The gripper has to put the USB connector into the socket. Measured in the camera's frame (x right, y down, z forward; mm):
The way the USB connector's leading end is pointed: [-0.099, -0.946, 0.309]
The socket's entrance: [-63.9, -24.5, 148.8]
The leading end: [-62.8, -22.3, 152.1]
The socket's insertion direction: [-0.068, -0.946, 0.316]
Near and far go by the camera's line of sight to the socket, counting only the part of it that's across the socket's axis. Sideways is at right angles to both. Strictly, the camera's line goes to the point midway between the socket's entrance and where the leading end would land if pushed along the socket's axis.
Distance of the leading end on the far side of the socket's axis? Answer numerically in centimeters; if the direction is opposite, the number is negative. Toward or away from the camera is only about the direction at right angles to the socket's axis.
0.3
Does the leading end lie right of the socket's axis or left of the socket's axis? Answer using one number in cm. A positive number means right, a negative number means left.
0.2
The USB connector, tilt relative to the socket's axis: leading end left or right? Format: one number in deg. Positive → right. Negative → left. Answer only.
-1.8
